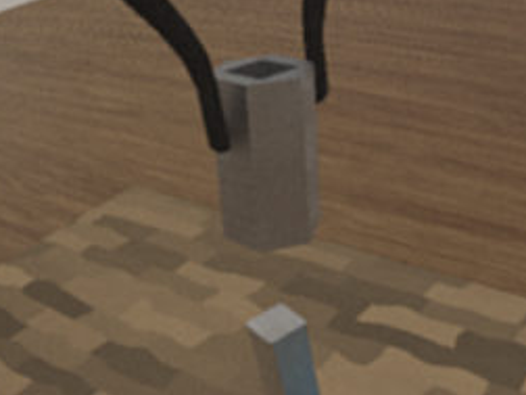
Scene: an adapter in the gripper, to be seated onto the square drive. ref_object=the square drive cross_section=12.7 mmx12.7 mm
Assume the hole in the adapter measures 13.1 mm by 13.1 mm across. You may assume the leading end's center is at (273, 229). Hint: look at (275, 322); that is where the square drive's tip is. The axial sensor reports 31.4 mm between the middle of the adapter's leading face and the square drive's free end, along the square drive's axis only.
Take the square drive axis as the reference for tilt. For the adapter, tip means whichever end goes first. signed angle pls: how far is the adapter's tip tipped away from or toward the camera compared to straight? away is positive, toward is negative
-4.5°

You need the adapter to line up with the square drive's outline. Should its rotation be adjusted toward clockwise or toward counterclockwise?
It should be adjusted toward clockwise.

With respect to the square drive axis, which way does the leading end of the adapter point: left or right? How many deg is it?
left, 6.6 degrees

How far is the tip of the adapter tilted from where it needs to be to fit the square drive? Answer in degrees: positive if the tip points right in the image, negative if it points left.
-6.6°

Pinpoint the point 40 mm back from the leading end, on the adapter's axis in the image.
(262, 80)

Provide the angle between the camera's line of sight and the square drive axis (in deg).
51.2 degrees

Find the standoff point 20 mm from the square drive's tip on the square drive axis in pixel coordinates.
(262, 266)

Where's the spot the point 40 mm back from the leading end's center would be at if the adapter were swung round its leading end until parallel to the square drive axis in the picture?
(244, 87)

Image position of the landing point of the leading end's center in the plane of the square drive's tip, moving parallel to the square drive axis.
(292, 321)
